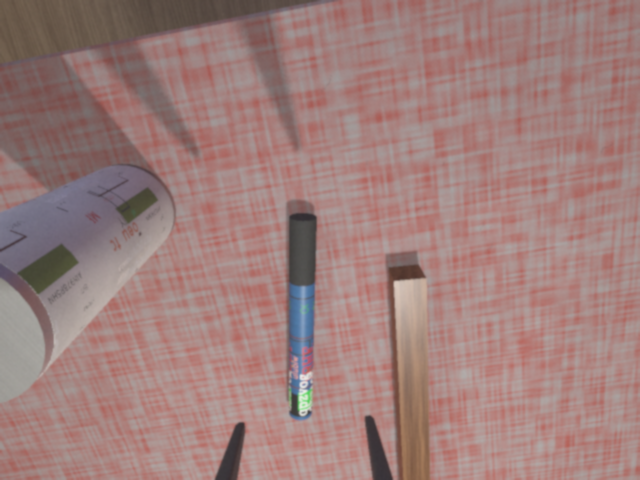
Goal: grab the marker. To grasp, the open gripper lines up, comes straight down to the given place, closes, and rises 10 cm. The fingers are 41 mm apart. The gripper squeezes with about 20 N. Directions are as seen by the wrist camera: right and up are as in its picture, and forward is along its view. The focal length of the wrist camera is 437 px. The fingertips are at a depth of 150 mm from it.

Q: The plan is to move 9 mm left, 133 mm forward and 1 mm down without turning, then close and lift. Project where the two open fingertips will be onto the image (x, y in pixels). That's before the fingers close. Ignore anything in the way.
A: [266, 339] and [329, 336]

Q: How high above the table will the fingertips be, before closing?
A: 5 mm

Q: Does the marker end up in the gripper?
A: Yes

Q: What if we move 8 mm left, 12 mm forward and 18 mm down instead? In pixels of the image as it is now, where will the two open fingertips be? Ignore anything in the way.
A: [230, 460] and [340, 454]

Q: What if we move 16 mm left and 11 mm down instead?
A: [197, 459] and [316, 452]

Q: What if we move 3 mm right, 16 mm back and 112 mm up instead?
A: [245, 83] and [379, 75]

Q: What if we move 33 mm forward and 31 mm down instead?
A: [258, 468] and [356, 463]

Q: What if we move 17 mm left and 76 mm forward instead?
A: [237, 363] and [316, 359]

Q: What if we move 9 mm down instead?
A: [245, 452] and [364, 446]

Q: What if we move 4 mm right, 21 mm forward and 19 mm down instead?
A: [265, 451] and [370, 446]

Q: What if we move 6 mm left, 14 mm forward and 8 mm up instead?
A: [236, 389] and [345, 383]
